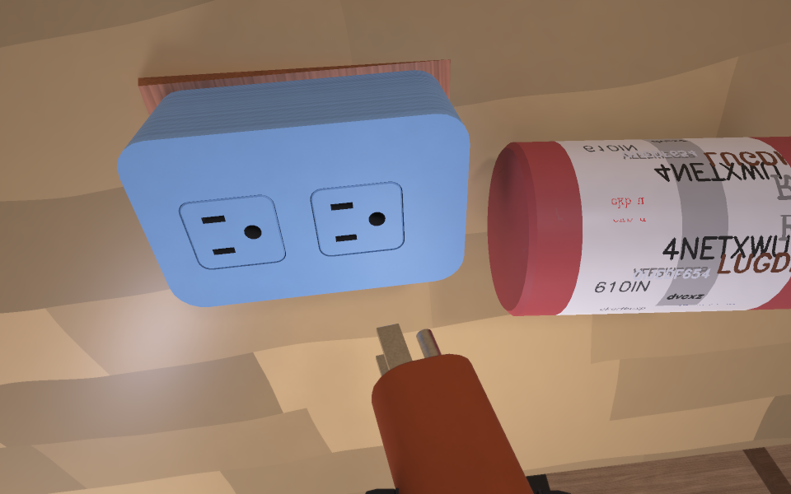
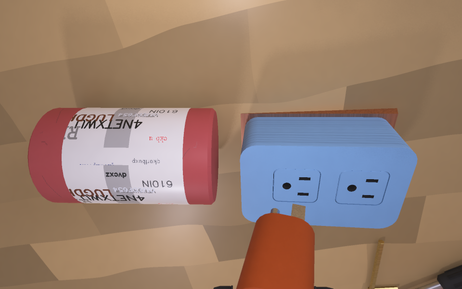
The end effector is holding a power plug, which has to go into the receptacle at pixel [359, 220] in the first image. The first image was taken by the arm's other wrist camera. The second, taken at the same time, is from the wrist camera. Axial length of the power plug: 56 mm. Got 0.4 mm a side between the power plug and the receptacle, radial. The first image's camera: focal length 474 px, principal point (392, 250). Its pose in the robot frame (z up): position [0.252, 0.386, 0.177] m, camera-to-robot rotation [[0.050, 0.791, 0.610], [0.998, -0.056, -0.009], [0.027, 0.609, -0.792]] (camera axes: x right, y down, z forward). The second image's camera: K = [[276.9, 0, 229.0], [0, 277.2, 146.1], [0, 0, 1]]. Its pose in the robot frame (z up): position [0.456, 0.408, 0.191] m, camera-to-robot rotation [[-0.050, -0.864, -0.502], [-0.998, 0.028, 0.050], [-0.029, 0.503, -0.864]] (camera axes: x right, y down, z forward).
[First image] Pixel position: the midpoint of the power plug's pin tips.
(403, 337)
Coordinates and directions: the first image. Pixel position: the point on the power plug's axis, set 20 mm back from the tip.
(426, 398)
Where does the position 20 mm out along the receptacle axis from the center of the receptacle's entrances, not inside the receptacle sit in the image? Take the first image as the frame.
(363, 257)
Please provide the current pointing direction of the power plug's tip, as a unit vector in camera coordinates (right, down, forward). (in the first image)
[-0.27, -0.65, 0.71]
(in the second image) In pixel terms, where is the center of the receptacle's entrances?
(295, 186)
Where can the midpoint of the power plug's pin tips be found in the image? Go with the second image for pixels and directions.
(286, 213)
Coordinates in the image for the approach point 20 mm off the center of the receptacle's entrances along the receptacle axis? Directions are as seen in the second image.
(298, 207)
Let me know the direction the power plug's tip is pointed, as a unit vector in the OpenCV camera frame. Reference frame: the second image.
[0.28, -0.41, 0.87]
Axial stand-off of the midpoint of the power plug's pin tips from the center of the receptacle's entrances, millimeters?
40.5 mm
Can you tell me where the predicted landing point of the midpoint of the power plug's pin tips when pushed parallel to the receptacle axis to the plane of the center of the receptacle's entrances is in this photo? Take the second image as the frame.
(282, 168)
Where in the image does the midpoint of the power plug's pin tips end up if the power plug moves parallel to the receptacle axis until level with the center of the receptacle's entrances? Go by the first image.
(388, 251)
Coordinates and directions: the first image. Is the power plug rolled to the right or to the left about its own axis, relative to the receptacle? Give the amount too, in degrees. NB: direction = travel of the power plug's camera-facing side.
4° right
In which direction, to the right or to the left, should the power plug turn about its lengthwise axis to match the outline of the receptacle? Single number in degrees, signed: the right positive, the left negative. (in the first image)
-4
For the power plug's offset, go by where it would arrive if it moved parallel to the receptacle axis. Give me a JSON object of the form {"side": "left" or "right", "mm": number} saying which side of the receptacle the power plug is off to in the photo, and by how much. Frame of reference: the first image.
{"side": "right", "mm": 8.4}
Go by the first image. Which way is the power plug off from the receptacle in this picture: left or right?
right
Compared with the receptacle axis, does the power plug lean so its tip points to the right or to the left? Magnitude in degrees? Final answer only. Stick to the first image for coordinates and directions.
9° left
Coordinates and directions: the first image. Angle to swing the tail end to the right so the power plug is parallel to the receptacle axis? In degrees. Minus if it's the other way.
-9
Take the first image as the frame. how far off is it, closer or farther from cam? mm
farther, 14.4 mm
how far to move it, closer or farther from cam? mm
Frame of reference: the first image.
closer, 14.4 mm
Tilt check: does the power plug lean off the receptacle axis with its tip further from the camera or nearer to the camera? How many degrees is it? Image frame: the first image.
6° nearer
